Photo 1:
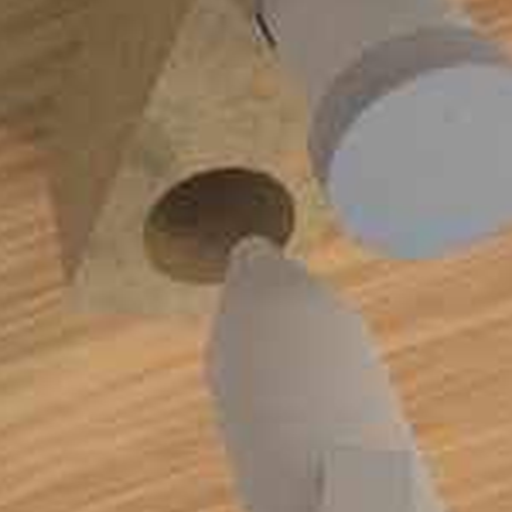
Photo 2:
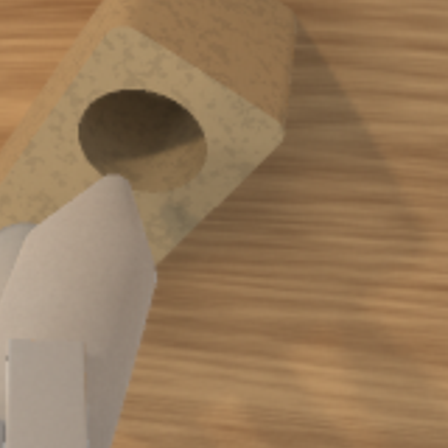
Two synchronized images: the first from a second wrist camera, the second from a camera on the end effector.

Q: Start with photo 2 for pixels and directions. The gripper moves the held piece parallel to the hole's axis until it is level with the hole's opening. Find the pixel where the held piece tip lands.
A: (126, 154)

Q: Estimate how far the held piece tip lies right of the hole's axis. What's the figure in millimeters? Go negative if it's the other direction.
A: -2.2

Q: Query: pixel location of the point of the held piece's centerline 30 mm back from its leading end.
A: (77, 300)

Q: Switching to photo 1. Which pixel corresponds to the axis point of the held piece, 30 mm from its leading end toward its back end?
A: (300, 395)

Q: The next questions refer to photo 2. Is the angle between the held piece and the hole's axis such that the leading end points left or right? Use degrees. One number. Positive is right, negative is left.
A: 0

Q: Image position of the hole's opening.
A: (141, 142)

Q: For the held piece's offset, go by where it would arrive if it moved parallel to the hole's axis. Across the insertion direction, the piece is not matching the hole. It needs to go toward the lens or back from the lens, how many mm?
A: Toward the lens, 4.0 mm.

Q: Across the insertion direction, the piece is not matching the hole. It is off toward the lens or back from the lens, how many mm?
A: Back from the lens, 4.0 mm.

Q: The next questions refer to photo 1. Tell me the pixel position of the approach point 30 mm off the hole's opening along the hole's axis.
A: (263, 363)

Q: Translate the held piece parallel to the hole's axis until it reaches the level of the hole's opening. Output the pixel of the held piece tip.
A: (235, 209)

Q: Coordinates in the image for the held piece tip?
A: (250, 250)

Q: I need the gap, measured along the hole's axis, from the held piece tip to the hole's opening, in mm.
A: 10.1 mm

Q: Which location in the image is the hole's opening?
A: (219, 229)

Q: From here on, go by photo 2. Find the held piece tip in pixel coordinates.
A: (115, 186)

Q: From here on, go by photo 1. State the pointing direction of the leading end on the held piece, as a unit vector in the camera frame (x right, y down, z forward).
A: [-0.26, -0.81, 0.53]

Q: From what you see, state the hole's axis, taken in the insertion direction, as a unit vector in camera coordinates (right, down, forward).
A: [-0.26, -0.81, 0.53]

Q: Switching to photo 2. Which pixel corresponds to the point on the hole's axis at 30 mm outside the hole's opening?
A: (108, 248)

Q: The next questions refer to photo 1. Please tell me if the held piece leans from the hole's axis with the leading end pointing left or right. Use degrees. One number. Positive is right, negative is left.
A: 0

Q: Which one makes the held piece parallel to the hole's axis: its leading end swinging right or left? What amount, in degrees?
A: 0°
